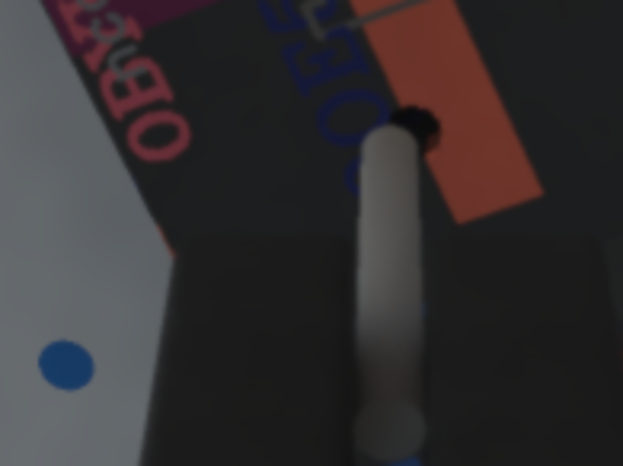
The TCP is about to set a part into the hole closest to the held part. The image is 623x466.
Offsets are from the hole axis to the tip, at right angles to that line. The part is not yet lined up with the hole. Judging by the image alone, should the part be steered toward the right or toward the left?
Toward the right
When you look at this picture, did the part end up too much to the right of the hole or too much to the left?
left
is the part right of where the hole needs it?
no
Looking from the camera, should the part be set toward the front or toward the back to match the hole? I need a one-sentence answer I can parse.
It should be set toward the back.
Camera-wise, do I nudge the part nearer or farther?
farther
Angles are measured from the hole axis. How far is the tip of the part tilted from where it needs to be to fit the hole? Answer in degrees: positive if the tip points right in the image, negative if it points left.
-5.8°
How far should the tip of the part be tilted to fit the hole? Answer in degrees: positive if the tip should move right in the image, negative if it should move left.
+5.8°
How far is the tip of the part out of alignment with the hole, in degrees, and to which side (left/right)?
5.8 degrees, left
